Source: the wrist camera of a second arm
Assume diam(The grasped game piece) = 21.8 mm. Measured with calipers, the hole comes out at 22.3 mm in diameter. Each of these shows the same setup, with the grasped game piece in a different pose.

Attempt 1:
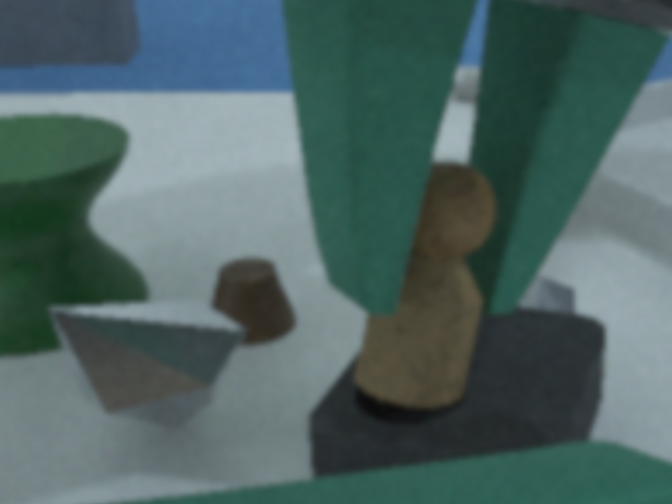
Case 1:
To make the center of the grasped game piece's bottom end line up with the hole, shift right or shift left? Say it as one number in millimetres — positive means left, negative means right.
-0.3
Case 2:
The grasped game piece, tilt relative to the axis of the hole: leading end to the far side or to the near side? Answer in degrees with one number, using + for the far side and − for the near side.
-11
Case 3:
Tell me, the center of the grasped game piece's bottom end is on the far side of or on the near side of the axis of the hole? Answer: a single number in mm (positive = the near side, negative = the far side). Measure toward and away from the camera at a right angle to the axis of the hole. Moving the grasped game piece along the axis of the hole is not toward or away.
1.8
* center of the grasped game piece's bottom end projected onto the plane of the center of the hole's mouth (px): (409, 398)
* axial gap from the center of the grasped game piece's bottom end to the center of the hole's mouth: 3.0 mm

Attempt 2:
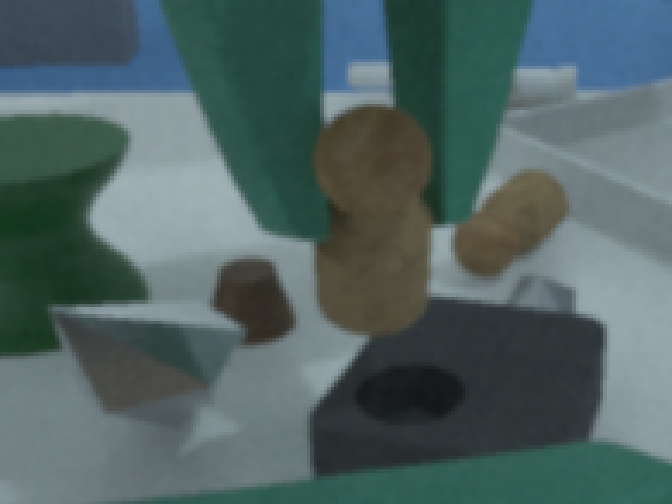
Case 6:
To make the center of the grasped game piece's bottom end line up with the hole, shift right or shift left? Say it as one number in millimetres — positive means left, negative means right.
-6.7
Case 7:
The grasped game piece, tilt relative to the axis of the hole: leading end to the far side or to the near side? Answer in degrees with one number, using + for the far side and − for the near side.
25
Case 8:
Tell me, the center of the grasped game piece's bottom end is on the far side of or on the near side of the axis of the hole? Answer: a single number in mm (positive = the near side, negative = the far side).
-1.7
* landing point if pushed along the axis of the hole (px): (376, 390)
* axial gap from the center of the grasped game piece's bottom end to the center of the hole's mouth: 22.6 mm

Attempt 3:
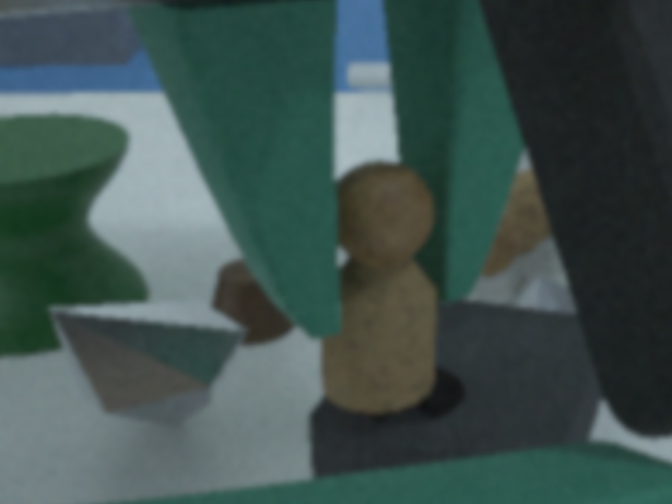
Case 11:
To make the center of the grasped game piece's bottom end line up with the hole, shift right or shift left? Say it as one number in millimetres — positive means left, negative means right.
-6.3
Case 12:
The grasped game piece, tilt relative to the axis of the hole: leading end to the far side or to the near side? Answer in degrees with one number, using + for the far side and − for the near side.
1
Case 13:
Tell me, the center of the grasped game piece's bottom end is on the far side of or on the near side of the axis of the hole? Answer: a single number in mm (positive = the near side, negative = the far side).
3.3
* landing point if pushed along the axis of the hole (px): (378, 404)
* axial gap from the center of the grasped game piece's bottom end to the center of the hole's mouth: 5.2 mm

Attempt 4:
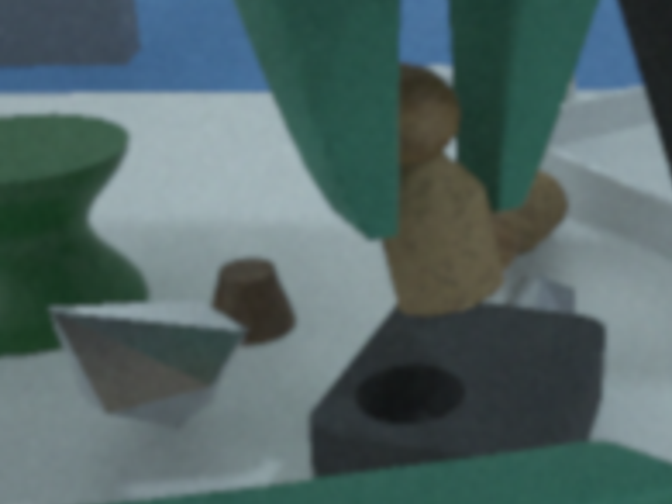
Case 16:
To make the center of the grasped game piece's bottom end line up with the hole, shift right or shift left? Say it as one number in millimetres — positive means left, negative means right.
8.5
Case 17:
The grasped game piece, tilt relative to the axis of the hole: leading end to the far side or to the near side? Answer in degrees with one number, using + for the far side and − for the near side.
-8
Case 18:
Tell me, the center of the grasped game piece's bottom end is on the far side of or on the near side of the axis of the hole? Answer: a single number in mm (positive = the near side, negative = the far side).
-1.6
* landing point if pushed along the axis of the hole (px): (452, 387)
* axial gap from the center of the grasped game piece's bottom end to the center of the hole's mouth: 21.7 mm

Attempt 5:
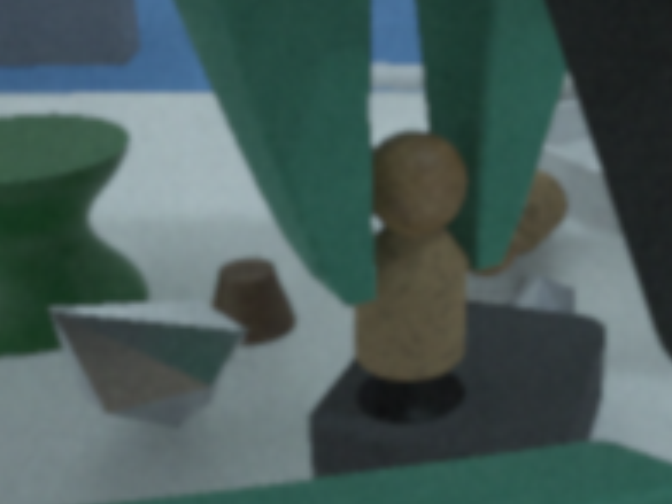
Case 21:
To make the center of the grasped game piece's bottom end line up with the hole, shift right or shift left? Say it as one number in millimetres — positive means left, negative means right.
-0.1
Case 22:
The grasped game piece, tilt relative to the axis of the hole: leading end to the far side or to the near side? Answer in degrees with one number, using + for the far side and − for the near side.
2
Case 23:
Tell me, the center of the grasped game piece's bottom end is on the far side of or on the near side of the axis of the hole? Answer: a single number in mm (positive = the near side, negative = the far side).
0.0
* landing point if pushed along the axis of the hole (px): (410, 393)
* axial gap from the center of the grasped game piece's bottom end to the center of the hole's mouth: 10.0 mm
